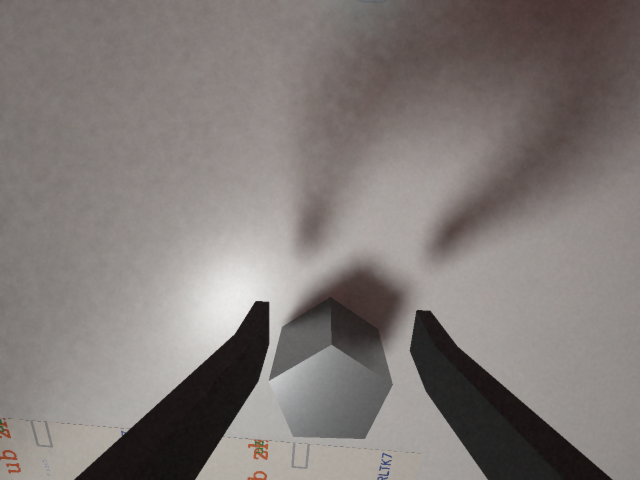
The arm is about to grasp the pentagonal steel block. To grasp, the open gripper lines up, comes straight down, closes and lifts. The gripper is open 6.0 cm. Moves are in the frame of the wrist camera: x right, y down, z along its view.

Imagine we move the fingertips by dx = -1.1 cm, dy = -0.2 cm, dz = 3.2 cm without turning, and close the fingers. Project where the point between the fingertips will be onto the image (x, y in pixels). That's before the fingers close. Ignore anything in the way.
[315, 306]

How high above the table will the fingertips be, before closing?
1.0 cm

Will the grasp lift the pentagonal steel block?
No
